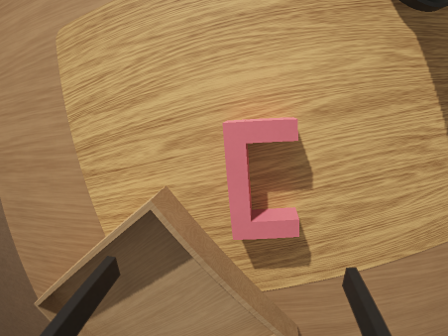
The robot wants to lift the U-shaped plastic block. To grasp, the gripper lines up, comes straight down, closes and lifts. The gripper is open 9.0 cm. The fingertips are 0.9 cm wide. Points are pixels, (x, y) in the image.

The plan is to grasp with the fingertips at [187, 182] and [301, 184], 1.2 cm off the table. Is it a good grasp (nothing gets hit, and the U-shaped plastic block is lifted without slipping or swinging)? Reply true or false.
true
